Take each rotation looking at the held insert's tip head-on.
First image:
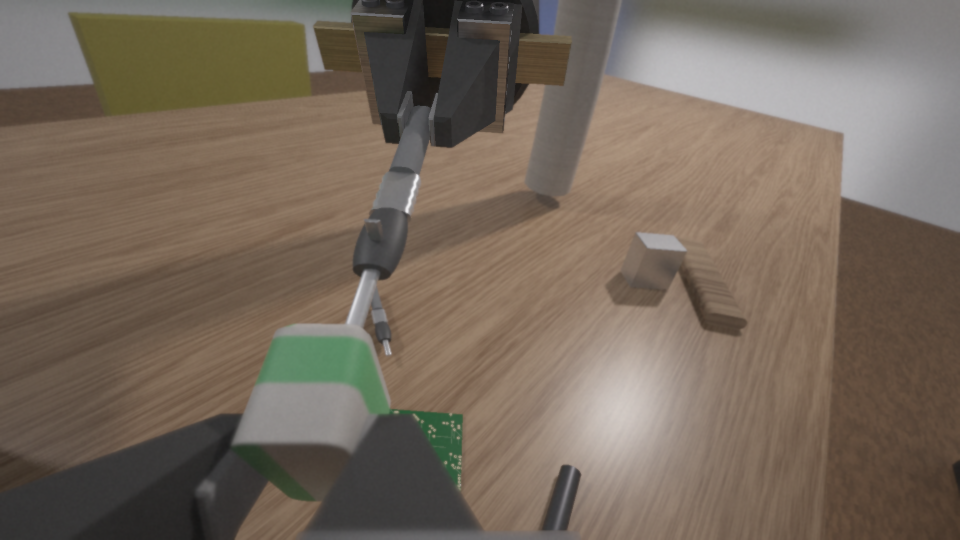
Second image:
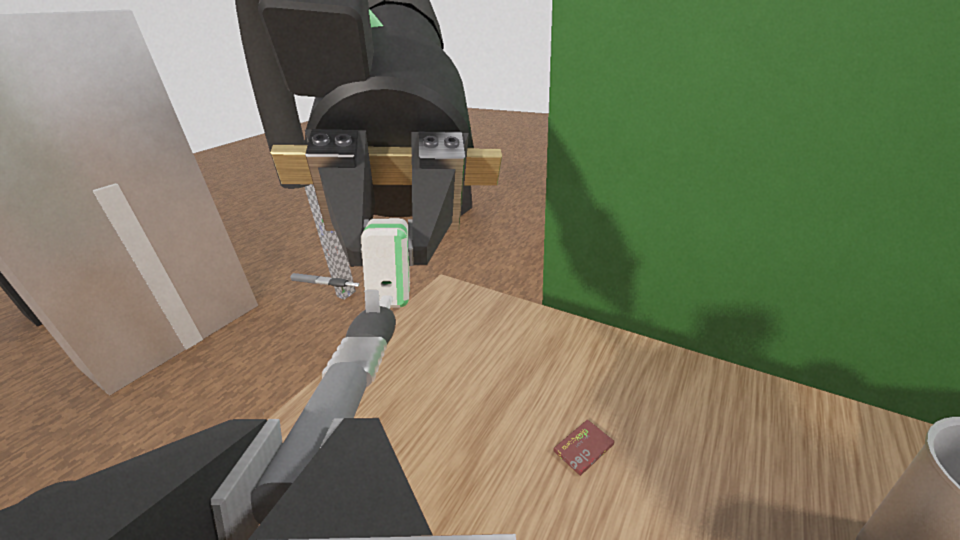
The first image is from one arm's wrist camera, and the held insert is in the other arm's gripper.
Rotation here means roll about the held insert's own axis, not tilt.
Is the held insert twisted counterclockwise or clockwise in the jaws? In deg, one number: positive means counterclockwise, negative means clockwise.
0
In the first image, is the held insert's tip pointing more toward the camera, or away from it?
Toward
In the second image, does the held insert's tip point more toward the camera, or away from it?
Away
